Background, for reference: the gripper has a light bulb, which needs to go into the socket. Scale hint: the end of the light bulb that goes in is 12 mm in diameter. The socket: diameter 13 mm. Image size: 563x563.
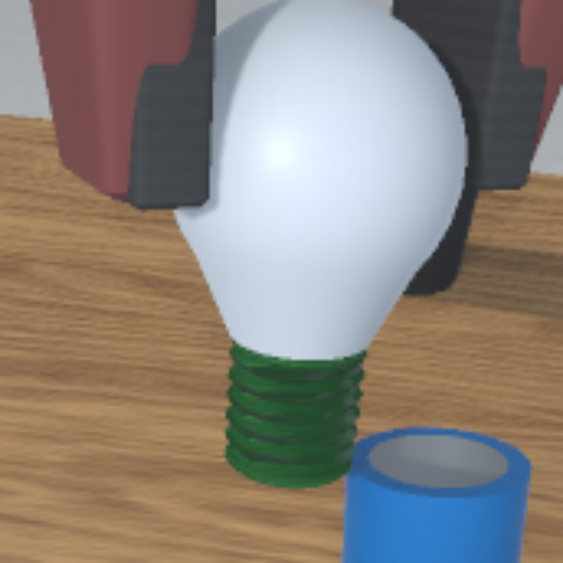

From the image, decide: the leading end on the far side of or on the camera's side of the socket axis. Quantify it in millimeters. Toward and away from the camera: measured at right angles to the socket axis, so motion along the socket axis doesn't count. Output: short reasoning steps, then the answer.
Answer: Leading end at [288, 460], socket at [437, 459]
Gap along the axis ≈ 1.2 mm
Pushed straight in, it lands at [288, 472]
Its miss has a component of 19.4 px towards the camera
Scale that way ≈ 4.19 px/mm
Offset = 19.4 / 4.19 = 4.6 mm
So: Camera's side, 4.6 mm

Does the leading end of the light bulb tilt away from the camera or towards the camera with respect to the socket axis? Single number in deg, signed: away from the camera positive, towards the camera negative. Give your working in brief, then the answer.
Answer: If it were straight, the light bulb would be seen about 67° from end-on
It's seen about 64° from end-on
Its rear end leans 67 - 64 = 3° towards the camera, so its leading end points away from the camera
So: +3
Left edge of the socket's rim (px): [368, 456]
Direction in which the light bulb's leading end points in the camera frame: [-0.06, 0.87, 0.49]
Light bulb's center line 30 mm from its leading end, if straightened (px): [294, 107]
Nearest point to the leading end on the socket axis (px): [438, 448]
